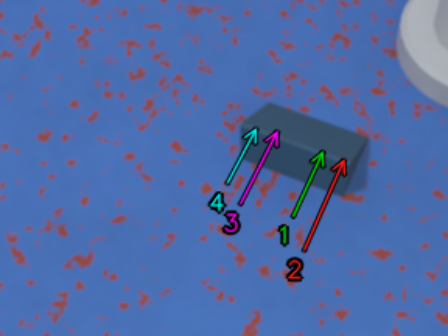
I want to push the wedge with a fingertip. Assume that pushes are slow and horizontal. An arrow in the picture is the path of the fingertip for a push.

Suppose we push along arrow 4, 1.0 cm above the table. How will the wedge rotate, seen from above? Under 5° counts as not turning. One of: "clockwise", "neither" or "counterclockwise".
clockwise
